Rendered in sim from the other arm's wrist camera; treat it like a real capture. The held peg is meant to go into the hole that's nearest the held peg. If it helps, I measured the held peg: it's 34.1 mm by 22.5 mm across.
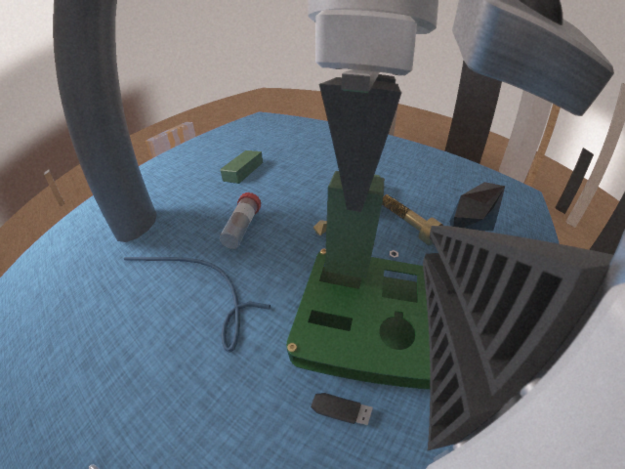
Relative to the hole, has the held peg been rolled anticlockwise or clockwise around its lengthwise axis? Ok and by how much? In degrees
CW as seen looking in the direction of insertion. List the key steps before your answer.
Across its leading end, its midline runs from (329, 262) to (366, 269)
Matched to the hole, that would run from (329, 262) to (366, 269)
So it's rolled about 0°
So: 0°
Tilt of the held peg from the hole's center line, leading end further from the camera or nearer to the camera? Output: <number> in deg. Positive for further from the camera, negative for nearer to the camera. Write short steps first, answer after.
If it were straight, the held peg would be seen about 42° from end-on
It's seen about 42° from end-on
Its tail end leans 42 - 42 = 0°
So: 0
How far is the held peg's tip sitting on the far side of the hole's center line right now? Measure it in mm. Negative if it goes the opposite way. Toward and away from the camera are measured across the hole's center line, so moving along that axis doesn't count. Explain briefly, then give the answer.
Leading end at (347, 265), hole at (341, 274)
Gap along the axis ≈ 7.7 mm
Pushed straight in, it lands at (346, 271)
Its miss has a component of 3.6 px further from the camera
Scale that way ≈ 0.9 px/mm
Offset = 3.6 / 0.9 = 4.0 mm
So: +4.0
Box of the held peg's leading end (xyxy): [326, 254, 367, 278]
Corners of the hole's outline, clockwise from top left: (325, 261), (363, 268), (359, 289), (318, 281)
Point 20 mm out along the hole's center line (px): (343, 258)
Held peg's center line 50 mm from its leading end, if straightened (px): (353, 218)
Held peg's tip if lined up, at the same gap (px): (342, 269)
